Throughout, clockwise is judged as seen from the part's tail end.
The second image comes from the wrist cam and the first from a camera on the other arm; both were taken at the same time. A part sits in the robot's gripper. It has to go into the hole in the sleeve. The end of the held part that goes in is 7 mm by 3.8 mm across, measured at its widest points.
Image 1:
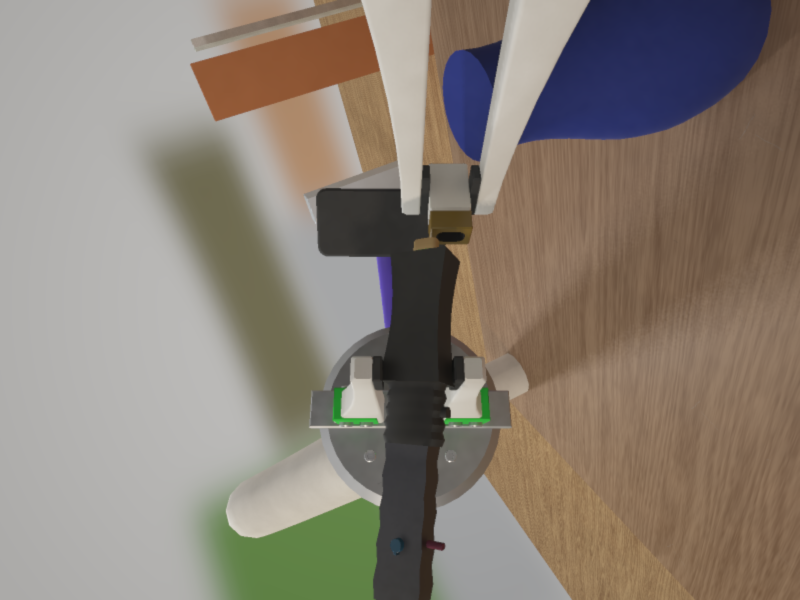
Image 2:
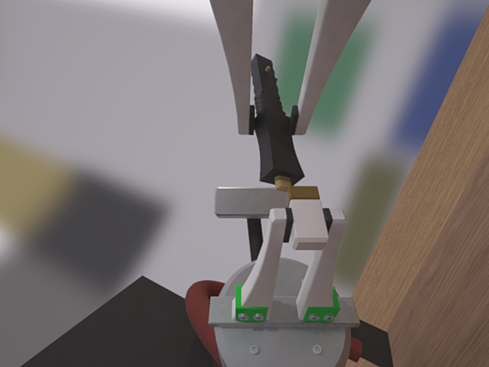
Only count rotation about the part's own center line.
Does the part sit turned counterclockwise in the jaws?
yes
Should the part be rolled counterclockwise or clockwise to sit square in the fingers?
clockwise
